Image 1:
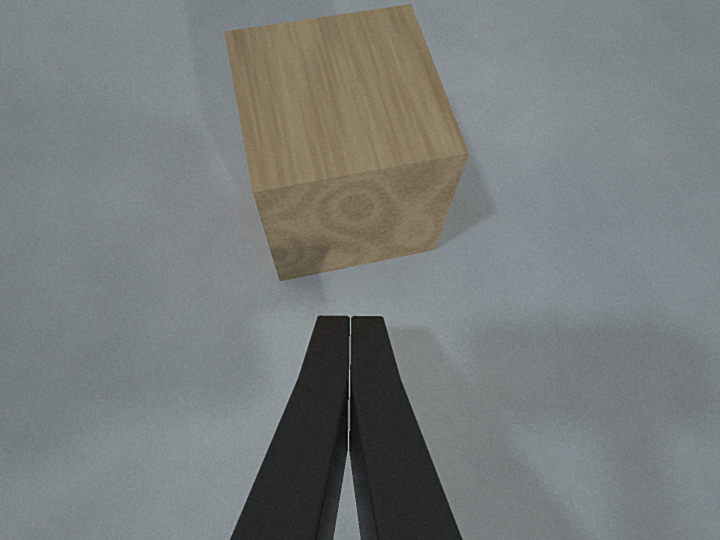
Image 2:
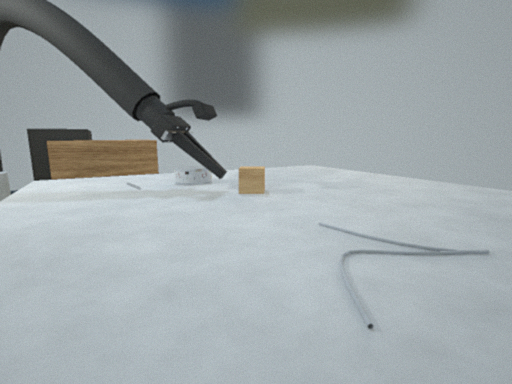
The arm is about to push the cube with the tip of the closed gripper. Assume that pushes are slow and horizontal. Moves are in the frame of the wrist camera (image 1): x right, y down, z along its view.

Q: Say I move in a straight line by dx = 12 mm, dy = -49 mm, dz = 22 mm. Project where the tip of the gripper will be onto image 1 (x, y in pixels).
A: (397, 147)

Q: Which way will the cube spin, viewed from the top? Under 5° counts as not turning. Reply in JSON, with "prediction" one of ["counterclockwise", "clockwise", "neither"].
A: {"prediction": "counterclockwise"}
